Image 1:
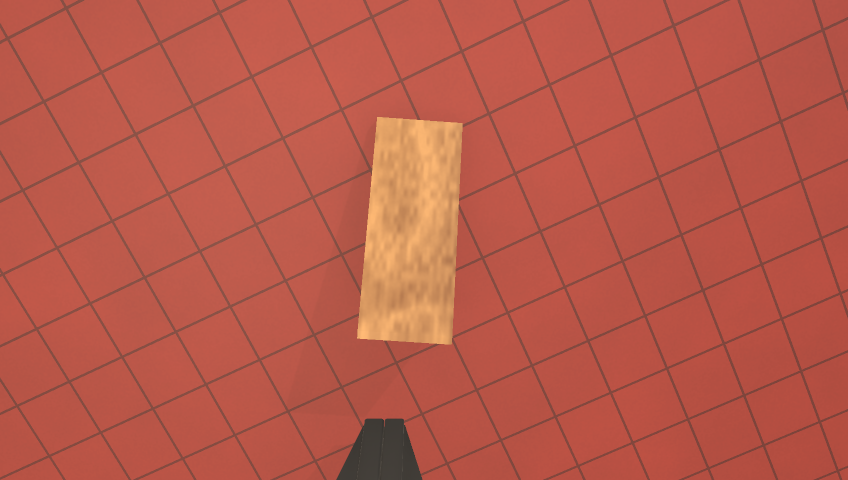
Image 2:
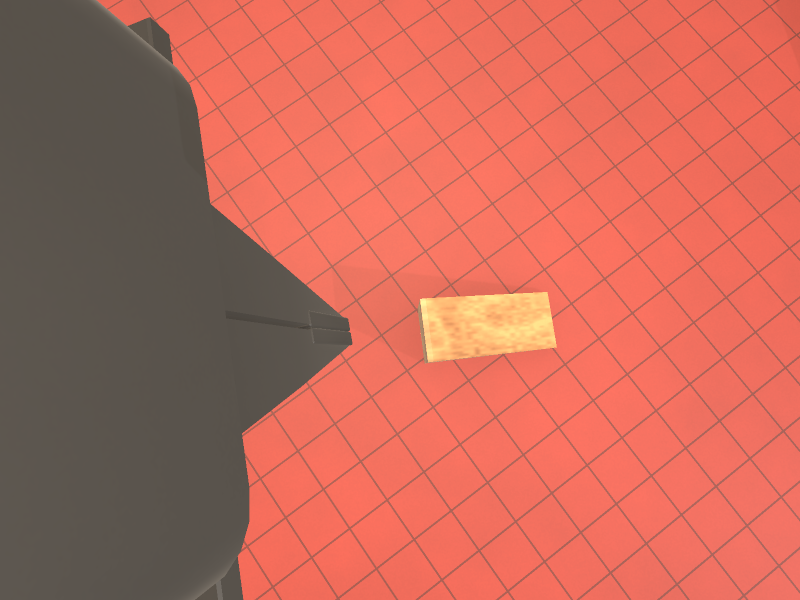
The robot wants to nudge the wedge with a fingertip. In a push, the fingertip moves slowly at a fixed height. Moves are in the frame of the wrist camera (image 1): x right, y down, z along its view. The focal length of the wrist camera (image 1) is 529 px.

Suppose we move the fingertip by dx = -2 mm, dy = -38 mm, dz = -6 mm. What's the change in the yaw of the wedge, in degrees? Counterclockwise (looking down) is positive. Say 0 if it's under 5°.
-7

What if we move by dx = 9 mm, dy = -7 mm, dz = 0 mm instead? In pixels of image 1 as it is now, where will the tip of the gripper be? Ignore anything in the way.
(416, 402)
